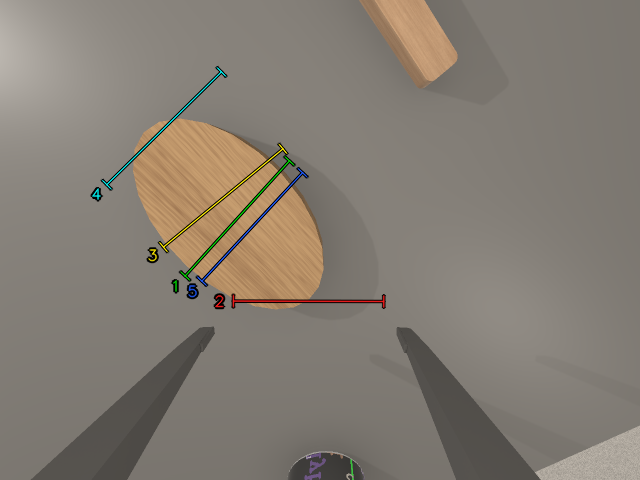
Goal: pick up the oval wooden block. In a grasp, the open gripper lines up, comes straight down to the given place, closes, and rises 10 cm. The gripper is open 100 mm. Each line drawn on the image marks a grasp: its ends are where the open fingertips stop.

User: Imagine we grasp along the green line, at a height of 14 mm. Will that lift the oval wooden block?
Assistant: Yes.
